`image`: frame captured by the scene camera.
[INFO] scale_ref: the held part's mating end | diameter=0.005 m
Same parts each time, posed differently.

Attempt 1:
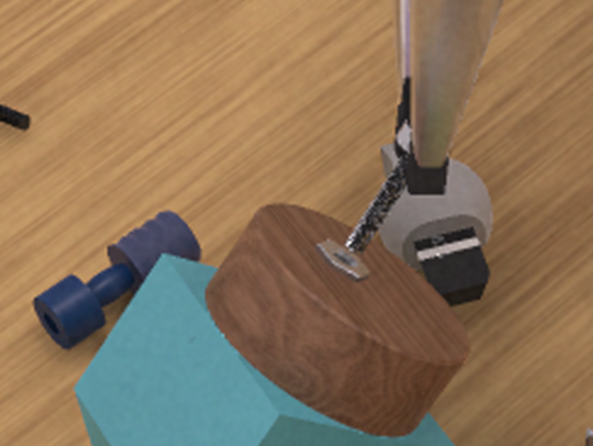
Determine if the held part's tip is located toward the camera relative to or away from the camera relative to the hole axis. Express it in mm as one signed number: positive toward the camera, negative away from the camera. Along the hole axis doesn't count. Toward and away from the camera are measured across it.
1.4
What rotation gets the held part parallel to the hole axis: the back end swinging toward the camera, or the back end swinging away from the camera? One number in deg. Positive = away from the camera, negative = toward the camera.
2
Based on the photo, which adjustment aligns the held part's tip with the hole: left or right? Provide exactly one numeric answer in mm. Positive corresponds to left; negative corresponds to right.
0.4
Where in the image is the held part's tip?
(352, 249)
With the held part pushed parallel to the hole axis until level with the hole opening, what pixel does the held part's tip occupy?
(345, 260)

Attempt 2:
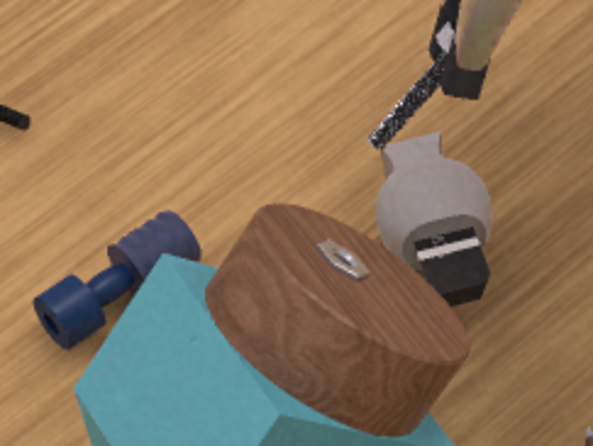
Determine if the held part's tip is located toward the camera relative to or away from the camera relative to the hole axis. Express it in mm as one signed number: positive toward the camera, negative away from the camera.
-2.8
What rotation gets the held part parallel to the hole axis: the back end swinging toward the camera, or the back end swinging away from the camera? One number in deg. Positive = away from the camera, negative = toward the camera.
0
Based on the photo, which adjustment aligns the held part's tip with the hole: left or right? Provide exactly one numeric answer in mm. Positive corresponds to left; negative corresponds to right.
-9.4
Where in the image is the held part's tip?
(374, 144)
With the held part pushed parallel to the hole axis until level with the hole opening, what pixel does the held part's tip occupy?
(314, 232)

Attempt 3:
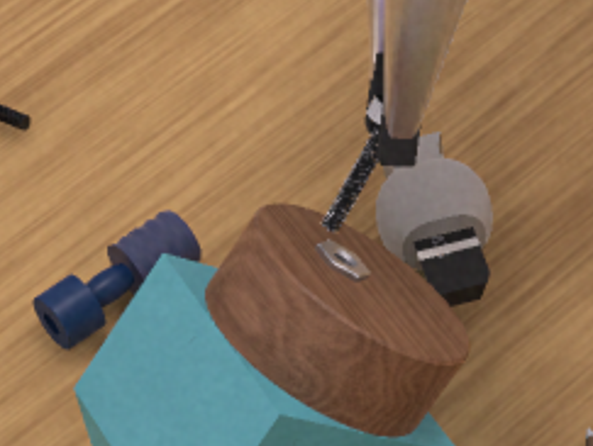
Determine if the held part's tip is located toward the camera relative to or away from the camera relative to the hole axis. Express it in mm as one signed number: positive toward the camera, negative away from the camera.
-10.5
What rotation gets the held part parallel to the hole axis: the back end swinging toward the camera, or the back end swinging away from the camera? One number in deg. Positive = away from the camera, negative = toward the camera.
-3
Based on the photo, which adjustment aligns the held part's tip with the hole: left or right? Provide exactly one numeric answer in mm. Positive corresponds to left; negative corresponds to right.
-7.0
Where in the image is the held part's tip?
(329, 228)
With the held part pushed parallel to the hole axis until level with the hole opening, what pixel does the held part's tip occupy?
(328, 229)

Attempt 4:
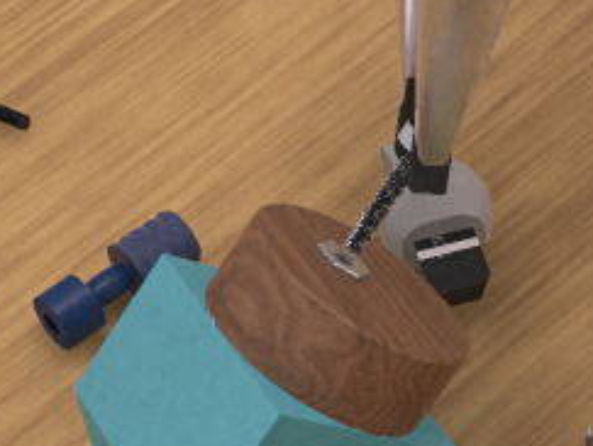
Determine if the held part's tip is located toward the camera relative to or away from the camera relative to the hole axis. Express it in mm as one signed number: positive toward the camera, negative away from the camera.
0.0
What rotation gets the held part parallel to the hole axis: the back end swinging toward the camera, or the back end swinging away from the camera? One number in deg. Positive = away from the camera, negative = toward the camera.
0
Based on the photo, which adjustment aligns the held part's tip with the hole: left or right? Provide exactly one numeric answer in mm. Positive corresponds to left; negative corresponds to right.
0.0
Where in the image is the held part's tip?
(351, 248)
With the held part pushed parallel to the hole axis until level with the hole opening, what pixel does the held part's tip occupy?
(344, 257)

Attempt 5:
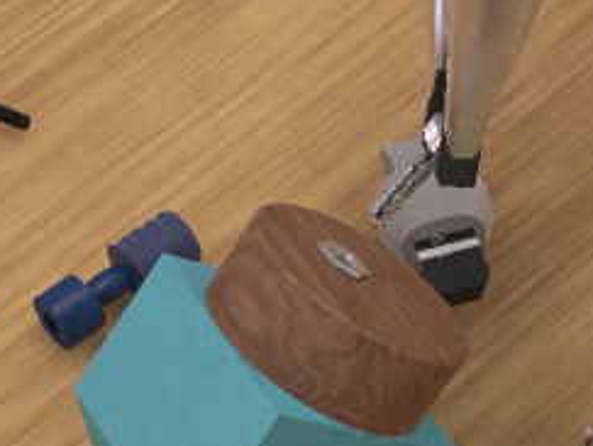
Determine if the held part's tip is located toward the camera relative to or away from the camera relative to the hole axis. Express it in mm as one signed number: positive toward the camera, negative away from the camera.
-3.5
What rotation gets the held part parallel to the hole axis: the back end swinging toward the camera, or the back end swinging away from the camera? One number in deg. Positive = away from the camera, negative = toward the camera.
21
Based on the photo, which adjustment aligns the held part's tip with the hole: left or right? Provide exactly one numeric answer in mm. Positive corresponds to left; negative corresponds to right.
1.0
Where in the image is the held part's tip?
(377, 217)
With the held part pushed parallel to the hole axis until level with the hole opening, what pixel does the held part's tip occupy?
(350, 256)

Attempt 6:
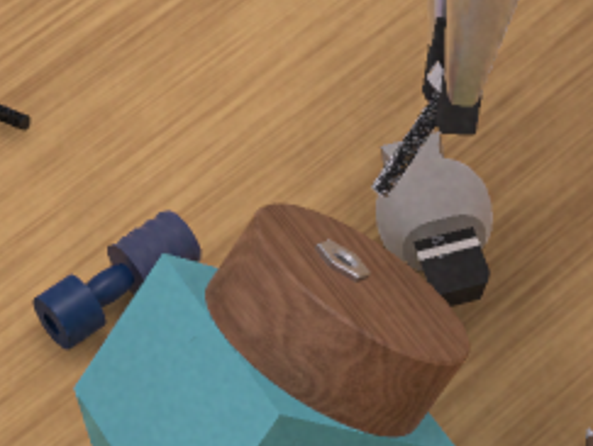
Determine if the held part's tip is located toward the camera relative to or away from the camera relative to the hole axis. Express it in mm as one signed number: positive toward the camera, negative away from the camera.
1.0
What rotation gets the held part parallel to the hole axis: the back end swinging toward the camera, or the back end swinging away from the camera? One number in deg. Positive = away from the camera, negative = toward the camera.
0
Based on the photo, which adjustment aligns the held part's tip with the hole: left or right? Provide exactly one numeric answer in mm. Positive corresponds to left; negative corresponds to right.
-2.2
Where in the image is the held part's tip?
(379, 191)
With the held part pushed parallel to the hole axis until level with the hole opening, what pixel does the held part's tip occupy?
(336, 253)

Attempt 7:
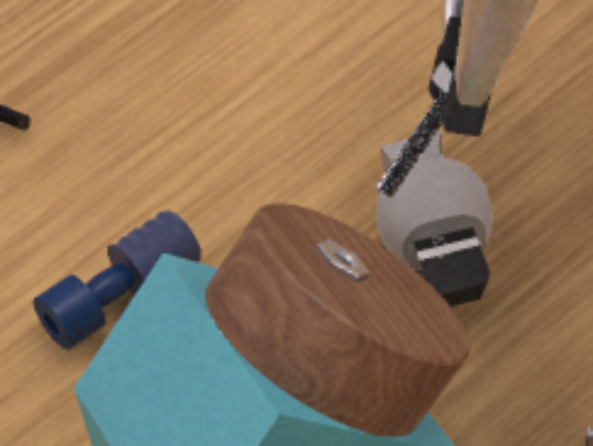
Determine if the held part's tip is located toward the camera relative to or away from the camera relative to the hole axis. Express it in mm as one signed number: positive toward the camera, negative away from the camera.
3.8
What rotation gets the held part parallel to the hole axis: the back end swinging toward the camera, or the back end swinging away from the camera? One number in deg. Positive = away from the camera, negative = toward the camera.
0
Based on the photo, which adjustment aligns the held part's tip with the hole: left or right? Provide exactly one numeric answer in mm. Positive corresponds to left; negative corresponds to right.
-1.2
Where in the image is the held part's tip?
(384, 191)
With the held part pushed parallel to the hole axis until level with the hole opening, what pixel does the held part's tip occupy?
(337, 258)

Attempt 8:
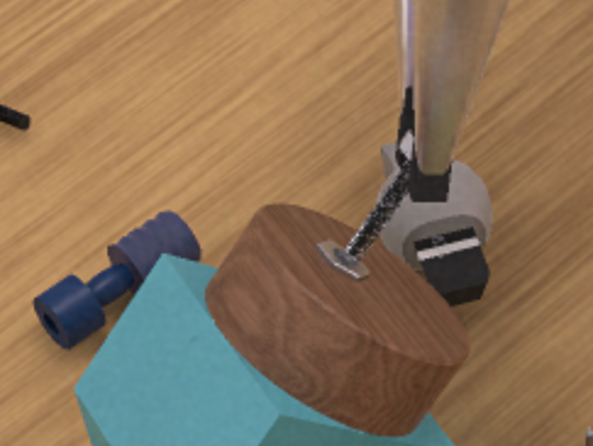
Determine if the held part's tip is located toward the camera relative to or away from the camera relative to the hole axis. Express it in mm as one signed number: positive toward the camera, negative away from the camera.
-4.5
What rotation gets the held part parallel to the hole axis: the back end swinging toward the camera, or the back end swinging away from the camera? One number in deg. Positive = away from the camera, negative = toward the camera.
2
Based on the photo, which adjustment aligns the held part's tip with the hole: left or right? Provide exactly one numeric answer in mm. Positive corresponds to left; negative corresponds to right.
1.1
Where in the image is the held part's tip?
(352, 254)
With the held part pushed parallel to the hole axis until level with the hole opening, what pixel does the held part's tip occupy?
(352, 255)
